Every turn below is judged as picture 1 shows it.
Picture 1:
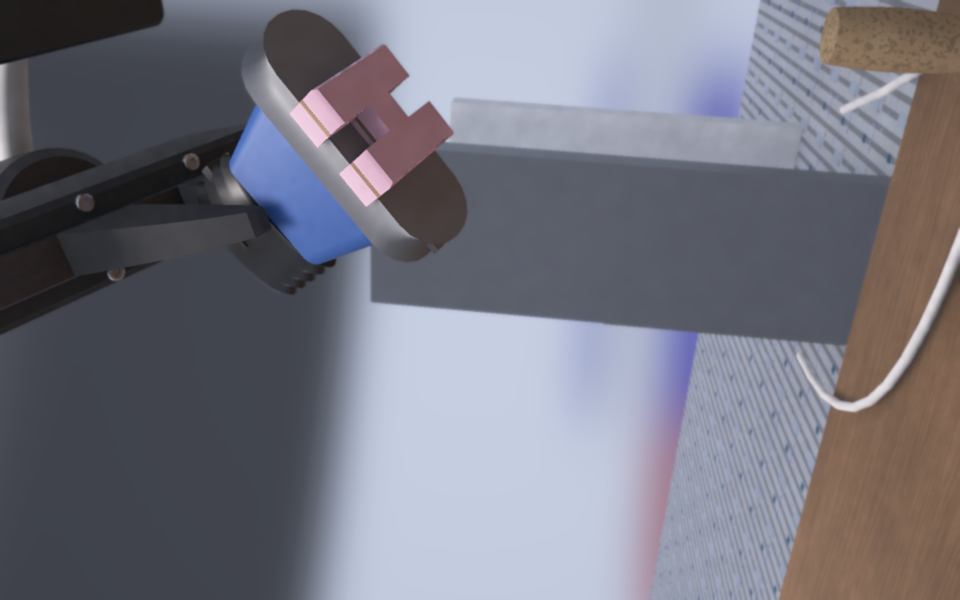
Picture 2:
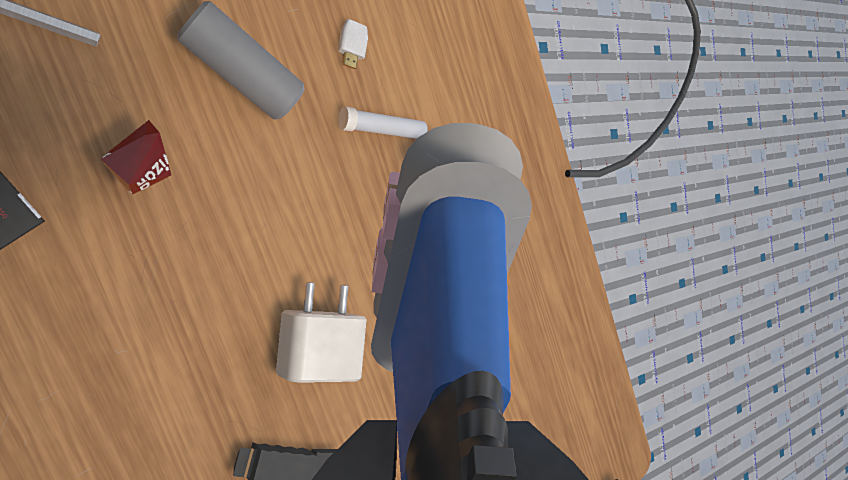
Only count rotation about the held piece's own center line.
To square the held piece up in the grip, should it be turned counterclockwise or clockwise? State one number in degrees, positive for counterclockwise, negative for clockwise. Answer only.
-11
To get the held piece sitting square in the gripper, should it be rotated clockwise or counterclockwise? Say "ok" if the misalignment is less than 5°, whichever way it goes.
clockwise
